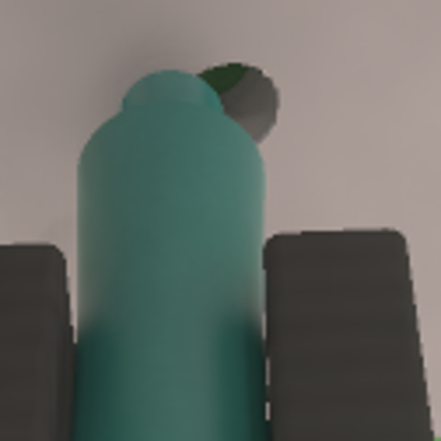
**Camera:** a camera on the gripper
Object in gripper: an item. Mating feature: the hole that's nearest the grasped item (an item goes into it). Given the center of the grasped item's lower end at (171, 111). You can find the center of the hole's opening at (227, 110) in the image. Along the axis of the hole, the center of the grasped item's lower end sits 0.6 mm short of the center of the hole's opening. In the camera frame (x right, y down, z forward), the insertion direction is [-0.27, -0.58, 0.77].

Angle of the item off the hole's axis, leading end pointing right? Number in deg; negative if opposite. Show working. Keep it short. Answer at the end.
Leading end at (171, 111)
20 mm back along its center line: (170, 350)
If it were straight, that would be at (264, 340)
The difference has a component of 90.0 px left
At about 22.25 px/mm, that's 90.0 / 22.25 = 4.0 mm
Its tail end leans asin(4.0 / 20) = 12° that way, so its leading end points right
Answer: 12
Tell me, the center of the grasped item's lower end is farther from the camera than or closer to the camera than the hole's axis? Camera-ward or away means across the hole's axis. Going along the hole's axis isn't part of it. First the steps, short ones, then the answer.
Leading end at (171, 111), hole at (227, 110)
Gap along the axis ≈ 0.6 mm
Pushed straight in, it lands at (168, 105)
Its miss has a component of 27.4 px closer to the camera
Scale that way ≈ 15.94 px/mm
Offset = 27.4 / 15.94 = 1.7 mm
Answer: closer
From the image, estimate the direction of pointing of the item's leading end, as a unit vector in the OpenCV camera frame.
[-0.06, -0.60, 0.80]
